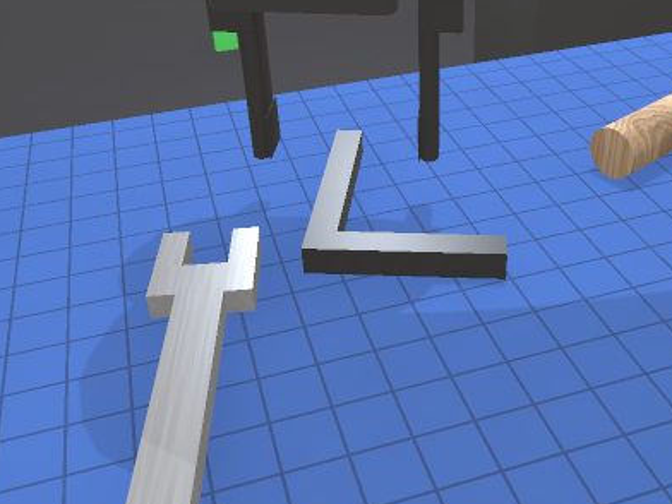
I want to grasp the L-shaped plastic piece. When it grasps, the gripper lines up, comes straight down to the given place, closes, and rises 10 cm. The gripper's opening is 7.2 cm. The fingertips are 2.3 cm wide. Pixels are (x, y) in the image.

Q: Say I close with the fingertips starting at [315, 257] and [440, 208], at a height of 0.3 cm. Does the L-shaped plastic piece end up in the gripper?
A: No.
